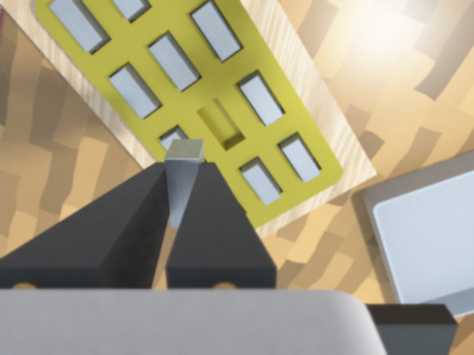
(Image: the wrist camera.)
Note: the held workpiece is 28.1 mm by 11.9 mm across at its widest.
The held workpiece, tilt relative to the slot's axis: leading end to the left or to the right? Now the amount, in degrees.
0.0°
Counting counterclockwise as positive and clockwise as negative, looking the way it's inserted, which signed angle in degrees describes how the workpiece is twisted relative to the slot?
-34.3°
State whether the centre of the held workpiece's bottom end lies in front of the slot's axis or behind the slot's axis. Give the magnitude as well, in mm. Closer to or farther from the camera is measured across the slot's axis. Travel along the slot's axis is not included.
In front, 3.9 mm
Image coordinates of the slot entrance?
[221, 125]
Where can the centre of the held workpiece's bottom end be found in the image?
[190, 171]
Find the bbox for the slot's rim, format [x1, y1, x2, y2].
[195, 97, 246, 151]
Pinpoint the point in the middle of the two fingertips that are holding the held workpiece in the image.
[186, 181]
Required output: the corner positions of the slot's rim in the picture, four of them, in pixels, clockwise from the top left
[195, 111], [216, 97], [246, 138], [225, 151]
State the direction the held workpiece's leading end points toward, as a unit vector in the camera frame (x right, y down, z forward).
[0.00, -0.43, 0.90]
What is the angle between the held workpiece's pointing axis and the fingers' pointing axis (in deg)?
0.0°
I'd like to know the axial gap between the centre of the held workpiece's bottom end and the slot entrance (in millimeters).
82.6 mm
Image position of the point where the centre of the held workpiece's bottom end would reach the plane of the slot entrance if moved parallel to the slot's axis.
[205, 115]
